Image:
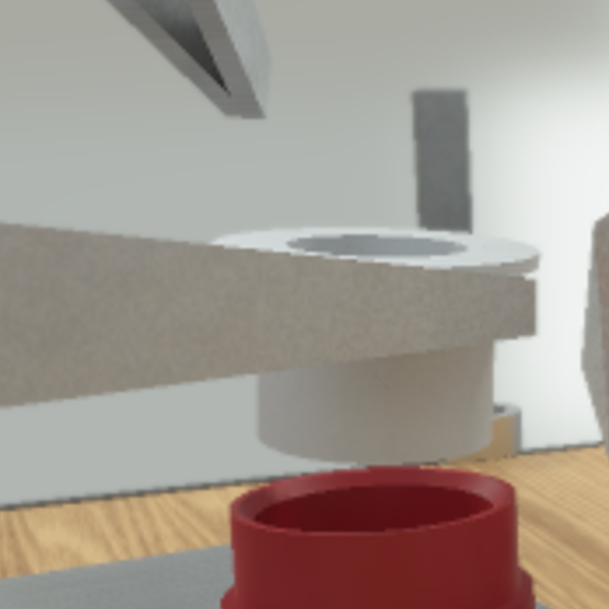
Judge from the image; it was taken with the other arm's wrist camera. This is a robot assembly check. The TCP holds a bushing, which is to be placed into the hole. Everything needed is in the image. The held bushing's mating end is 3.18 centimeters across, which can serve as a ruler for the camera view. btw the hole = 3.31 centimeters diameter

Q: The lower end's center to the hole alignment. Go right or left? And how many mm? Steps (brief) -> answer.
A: Lower end at (375, 434), hole at (373, 498)
Gap along the axis ≈ 9.2 mm
Pushed straight in, it lands at (379, 500)
Its miss has a component of 5.4 px right
Scale that way ≈ 7.28 px/mm
Offset = 5.4 / 7.28 = 0.7 mm
Answer: Left, 0.7 mm

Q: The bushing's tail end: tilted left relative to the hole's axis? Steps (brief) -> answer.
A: Lower end at (375, 434)
20 mm back along its center line: (377, 288)
If it were straight, that would be at (367, 287)
The difference has a component of 9.6 px right
At about 7.54 px/mm, that's 9.6 / 7.54 = 1.3 mm
Its tail end leans asin(1.3 / 20) = 4° that way, so its lower end points left
Answer: No

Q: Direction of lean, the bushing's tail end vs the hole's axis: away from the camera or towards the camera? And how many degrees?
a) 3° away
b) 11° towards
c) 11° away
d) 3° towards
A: d
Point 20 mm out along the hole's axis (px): (365, 354)
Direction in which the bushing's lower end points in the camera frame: [-0.03, 0.97, 0.25]
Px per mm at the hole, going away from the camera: 1.7
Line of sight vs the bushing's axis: 76°
